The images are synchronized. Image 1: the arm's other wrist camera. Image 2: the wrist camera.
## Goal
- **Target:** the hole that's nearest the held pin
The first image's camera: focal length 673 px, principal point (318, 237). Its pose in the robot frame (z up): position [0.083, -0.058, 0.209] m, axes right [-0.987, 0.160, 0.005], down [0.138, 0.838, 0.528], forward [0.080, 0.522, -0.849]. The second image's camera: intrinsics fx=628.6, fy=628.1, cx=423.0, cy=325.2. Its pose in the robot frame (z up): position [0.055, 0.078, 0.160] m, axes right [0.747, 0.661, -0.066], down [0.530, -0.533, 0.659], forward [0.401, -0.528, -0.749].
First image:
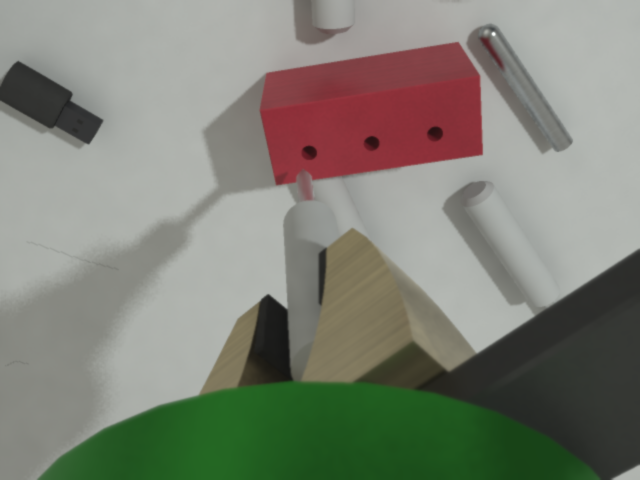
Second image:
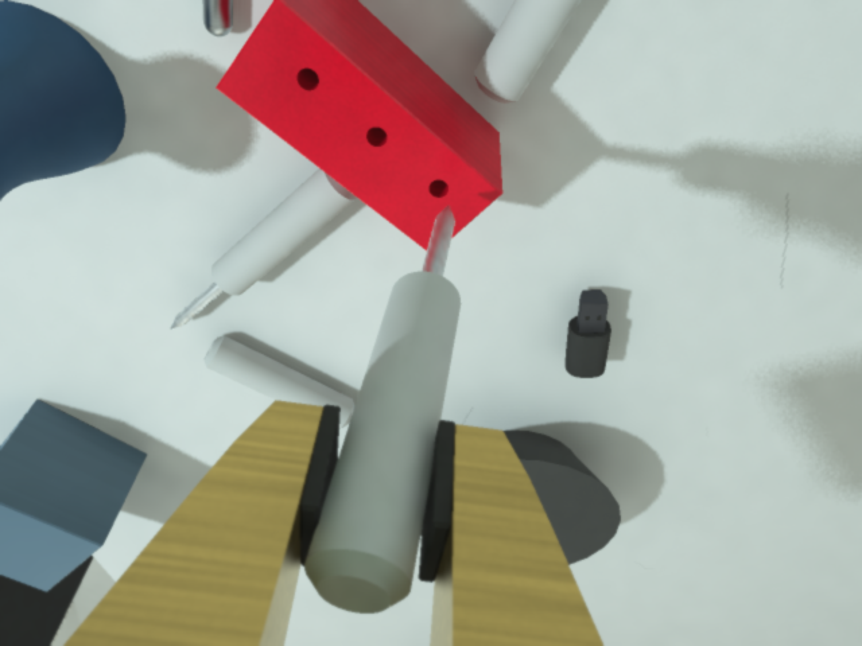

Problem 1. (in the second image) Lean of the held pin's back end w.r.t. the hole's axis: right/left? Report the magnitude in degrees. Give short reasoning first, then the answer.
Tip at (448, 206)
50 mm back along its center line: (409, 364)
If it were straight, that would be at (437, 369)
The difference has a component of 27.8 px left
At about 6.33 px/mm, that's 27.8 / 6.33 = 4.4 mm
Its back end leans asin(4.4 / 50) = 5° that way, so its tip points right
Answer: left, 5°

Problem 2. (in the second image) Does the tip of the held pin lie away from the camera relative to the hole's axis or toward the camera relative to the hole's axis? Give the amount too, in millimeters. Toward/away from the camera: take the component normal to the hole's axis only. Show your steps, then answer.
The second image: tip at (448, 206), hole at (438, 188)
The first image: tip at (302, 169), hole at (309, 152)
Let g be the gap along the axis, d the offset away from the second image's camera, and s the offset to the right in the second image
s ≈ 2.5 mm
In the second image it looks 3.5 mm out along the axis: 0.49 g + 0.87 d - 0.02 s = 3.5
In the first image it looks 4.7 mm out along the axis: 0.42 g - 0.6 d + 0.68 s = 4.7
Solving: g = 7.2 mm, d = 0.0 mm
Answer: 0.0 mm

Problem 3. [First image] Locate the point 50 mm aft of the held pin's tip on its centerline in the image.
(314, 260)

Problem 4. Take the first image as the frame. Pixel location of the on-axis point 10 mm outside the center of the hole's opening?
(309, 168)

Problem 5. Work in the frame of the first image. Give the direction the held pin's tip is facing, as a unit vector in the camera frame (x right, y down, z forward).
[-0.07, -0.48, 0.88]

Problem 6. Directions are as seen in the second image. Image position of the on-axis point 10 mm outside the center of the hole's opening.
(436, 211)

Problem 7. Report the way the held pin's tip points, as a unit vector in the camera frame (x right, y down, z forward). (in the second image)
[0.15, -0.64, 0.75]

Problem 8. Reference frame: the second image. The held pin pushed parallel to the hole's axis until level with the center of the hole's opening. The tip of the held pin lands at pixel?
(449, 189)

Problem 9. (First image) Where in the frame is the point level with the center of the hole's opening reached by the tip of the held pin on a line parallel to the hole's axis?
(303, 158)

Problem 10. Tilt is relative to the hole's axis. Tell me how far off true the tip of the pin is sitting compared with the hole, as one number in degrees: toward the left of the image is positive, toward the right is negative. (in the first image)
4°

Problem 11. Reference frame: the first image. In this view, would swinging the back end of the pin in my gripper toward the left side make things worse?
No

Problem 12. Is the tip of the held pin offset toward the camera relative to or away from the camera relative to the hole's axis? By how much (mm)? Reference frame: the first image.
away, 1.9 mm
